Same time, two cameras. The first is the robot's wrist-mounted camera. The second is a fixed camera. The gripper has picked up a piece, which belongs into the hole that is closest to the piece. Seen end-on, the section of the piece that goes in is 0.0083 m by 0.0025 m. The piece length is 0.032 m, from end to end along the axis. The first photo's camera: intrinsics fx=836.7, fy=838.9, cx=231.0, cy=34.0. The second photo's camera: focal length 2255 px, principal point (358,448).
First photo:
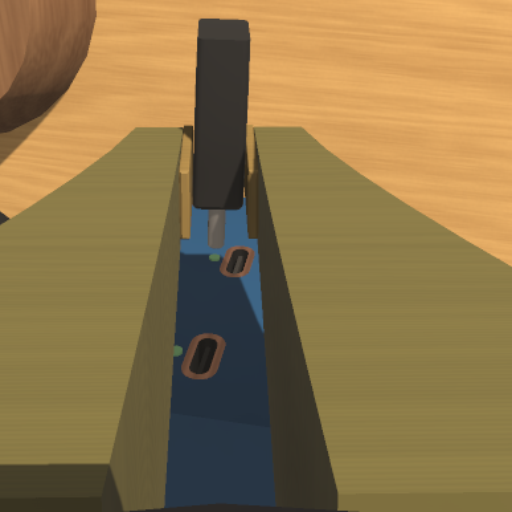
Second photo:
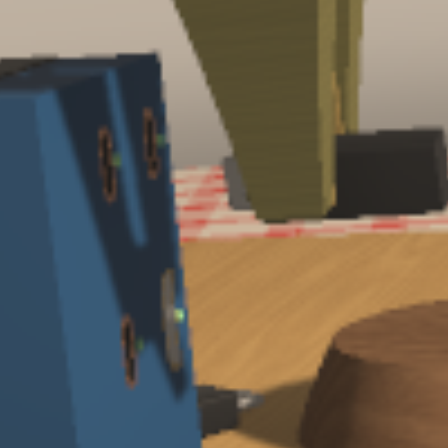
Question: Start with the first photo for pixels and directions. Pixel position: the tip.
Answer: (215,235)
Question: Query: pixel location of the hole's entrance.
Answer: (203,355)
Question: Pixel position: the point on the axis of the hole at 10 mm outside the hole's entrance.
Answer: (204,297)
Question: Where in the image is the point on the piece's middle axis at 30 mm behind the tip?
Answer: (223,45)
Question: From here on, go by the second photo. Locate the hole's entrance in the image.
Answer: (107,164)
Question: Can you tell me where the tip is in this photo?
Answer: (227,183)
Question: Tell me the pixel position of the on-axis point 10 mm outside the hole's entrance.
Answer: (171,161)
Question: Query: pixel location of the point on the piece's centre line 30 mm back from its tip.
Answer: (427,170)
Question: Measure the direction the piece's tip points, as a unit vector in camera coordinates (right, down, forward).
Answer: [-0.96, 0.03, 0.27]
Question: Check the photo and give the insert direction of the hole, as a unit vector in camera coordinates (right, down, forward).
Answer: [-0.97, 0.02, 0.24]
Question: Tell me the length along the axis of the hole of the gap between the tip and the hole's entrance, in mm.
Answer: 18.5 mm
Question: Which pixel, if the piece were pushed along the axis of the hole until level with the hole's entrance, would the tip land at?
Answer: (107,189)
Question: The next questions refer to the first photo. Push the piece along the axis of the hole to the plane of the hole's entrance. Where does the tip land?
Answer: (215,342)
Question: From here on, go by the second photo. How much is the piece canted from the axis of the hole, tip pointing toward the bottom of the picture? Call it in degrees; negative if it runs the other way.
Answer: +1
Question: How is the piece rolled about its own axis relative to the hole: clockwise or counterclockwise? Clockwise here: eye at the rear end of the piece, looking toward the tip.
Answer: Counterclockwise
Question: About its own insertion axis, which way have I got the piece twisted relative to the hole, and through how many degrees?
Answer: Counterclockwise, through 12 degrees.
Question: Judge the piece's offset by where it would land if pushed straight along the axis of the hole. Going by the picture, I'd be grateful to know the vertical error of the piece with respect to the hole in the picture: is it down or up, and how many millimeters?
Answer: Down, 3.7 mm
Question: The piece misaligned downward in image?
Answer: Yes
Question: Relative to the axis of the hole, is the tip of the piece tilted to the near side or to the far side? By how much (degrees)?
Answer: Far side, 2°
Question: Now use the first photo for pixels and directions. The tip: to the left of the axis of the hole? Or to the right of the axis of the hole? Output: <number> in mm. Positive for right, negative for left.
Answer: +1.7
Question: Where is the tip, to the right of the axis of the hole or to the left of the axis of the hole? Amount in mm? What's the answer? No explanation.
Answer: Right, 1.7 mm
